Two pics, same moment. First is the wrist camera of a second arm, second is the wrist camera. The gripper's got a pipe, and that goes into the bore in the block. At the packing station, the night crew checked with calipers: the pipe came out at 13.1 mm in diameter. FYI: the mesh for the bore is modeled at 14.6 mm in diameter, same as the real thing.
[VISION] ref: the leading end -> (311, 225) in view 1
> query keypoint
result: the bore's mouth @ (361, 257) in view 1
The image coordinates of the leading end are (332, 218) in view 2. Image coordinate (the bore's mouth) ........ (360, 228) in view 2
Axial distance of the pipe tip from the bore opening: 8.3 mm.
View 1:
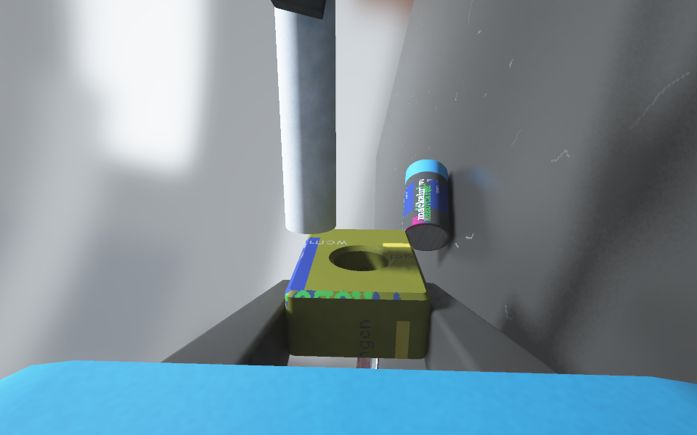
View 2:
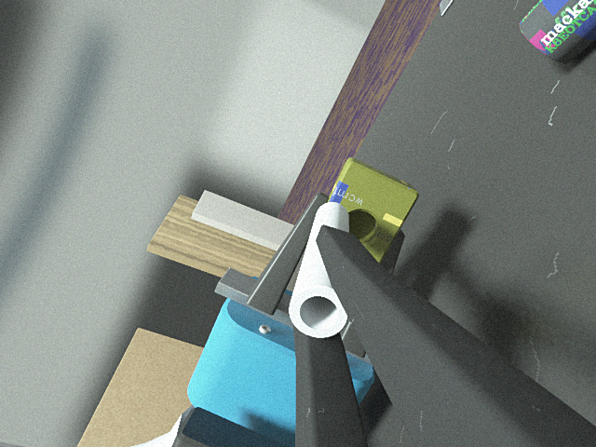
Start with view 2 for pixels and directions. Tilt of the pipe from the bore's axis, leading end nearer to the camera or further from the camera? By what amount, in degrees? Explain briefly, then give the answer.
Leading end at (332, 218)
50 mm back along its center line: (324, 272)
If it were straight, that would be at (326, 268)
The difference has a component of 4.1 px further from the camera
At about 3.43 px/mm, that's 4.1 / 3.43 = 1.2 mm
Its tail end leans asin(1.2 / 50) = 1° that way, so its leading end points nearer to the camera
=> nearer, 1 deg
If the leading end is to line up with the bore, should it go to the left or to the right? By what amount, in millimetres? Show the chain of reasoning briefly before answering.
Leading end at (332, 218), bore at (360, 228)
Gap along the axis ≈ 8.3 mm
Pushed straight in, it lands at (332, 212)
Its miss has a component of 27.0 px to the left
Scale that way ≈ 2.41 px/mm
Offset = 27.0 / 2.41 = 11.2 mm
=> right, 11.2 mm
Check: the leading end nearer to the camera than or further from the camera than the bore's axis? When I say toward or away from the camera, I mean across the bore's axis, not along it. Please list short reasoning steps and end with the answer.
View 2: leading end at (332, 218), bore at (360, 228)
View 1: leading end at (311, 225), bore at (361, 257)
Let g be the gap along the axis, d the offset away from view 2's camera, and s the offset to the right in view 2
s ≈ -11.2 mm
In view 2 it looks -5.5 mm out along the axis: 0.3 g + 0.95 d + 0.11 s = -5.5
In view 1 it looks 8.0 mm out along the axis: 0.92 g - 0.35 d + 0.19 s = 8.0
Solving: g = 8.3 mm, d = -7.1 mm
=> nearer
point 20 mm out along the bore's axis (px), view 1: (362, 182)
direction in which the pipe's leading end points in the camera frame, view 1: [-0.01, 0.95, 0.32]
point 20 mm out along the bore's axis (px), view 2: (362, 244)
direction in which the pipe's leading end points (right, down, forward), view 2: [0.14, -0.31, 0.94]
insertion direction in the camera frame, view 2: [0.13, -0.29, 0.95]
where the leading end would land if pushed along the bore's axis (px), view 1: (312, 254)
